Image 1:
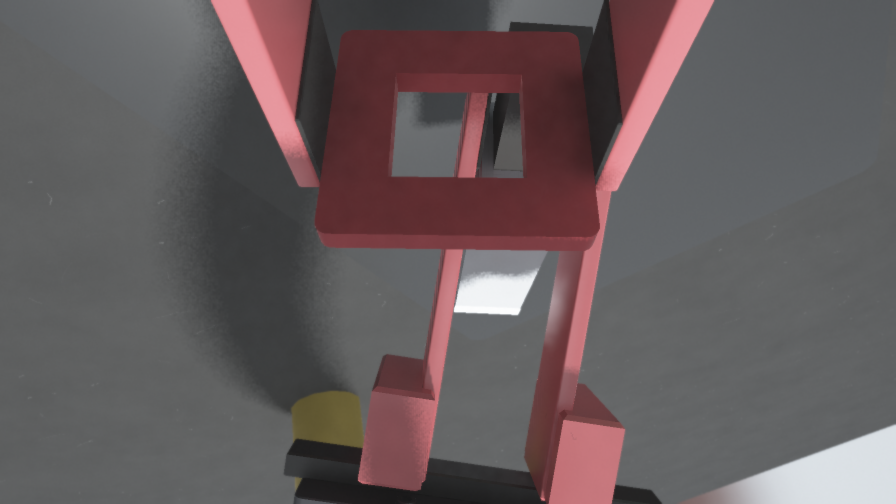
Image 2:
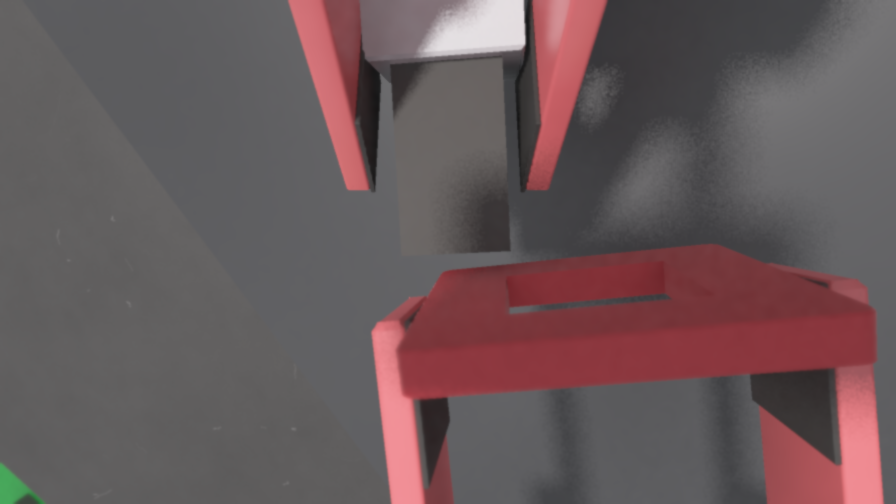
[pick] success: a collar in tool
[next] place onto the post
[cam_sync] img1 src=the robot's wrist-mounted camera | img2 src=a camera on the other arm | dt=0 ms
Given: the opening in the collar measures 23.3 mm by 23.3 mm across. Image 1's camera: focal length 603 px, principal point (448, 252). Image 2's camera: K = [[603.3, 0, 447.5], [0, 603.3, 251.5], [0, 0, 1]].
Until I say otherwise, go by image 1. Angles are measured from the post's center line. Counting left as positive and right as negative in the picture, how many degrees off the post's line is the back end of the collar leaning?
4°
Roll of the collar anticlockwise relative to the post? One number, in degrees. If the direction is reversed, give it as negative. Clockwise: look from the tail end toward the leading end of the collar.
0
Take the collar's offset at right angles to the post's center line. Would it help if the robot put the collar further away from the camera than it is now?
Yes
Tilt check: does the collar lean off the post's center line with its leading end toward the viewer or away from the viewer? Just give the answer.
Toward
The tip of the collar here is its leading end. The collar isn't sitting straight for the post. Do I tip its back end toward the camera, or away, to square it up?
Toward
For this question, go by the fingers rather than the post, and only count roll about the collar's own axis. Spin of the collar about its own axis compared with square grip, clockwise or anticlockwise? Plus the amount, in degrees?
0 deg
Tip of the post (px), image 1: (553, 56)
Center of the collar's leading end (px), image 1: (457, 140)
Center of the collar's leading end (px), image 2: (594, 284)
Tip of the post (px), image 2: (459, 249)
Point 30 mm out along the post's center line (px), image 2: (468, 415)
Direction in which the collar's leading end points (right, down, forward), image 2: [-0.12, -0.98, -0.14]
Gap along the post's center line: 3.4 mm
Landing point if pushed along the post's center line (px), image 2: (593, 258)
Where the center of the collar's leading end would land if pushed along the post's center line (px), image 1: (456, 151)
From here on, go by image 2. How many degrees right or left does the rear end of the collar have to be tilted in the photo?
3° left.
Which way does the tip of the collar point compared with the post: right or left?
Left
